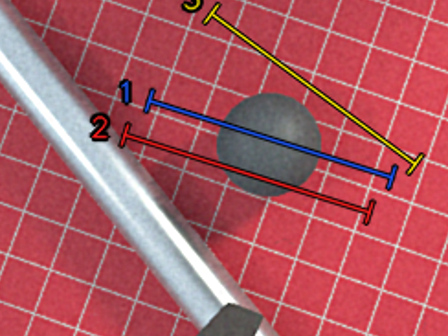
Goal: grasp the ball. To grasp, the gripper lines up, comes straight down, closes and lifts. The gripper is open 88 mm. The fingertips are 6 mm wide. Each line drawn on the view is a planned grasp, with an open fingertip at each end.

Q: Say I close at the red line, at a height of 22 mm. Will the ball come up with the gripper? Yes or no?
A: No
